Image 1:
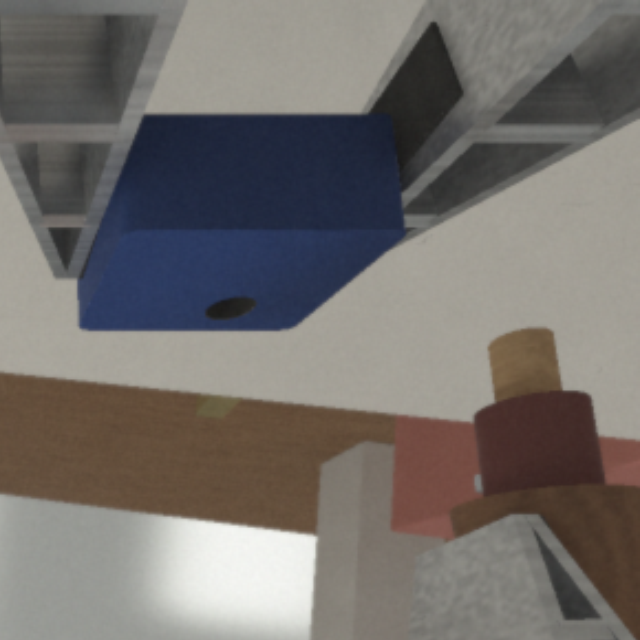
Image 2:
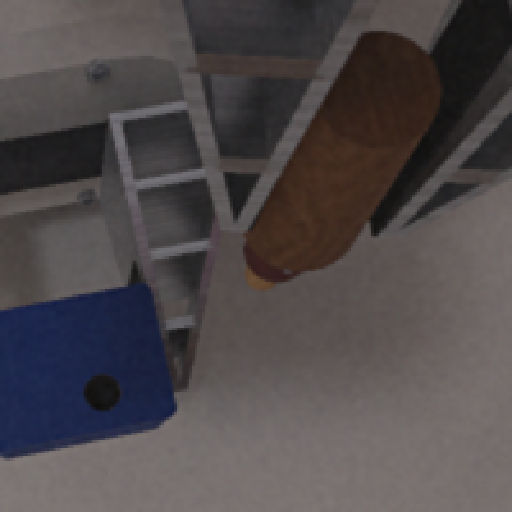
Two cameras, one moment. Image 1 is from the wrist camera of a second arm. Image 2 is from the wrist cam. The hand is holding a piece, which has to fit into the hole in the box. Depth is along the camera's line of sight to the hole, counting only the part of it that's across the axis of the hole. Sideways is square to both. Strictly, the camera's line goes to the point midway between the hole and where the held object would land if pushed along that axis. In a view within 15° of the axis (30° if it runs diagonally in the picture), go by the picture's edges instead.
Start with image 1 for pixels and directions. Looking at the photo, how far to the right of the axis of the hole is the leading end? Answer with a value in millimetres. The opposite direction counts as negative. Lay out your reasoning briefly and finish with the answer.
Leading end at (519, 339), hole at (230, 309)
Gap along the axis ≈ 11.2 mm
Pushed straight in, it lands at (507, 259)
Its miss has a component of 282.8 px right
Scale that way ≈ 8.77 px/mm
Offset = 282.8 / 8.77 = 32.2 mm
So: 32.2
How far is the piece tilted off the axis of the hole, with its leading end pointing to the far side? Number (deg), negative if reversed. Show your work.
If it were straight, the piece would be seen about 71° from end-on
It's seen about 66° from end-on
Its back end leans 71 - 66 = 5° to the near side, so its leading end points to the far side
So: 5
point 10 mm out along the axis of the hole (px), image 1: (234, 371)
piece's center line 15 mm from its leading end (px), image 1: (535, 449)
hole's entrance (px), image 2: (102, 392)
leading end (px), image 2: (261, 274)
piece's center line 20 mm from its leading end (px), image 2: (296, 220)
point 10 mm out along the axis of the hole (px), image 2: (108, 381)
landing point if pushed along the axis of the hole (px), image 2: (242, 295)
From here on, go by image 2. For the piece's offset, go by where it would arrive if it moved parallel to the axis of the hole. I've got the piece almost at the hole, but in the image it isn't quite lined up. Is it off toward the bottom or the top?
top
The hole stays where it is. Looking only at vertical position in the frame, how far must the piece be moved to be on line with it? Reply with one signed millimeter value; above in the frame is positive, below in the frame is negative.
-19.0 mm
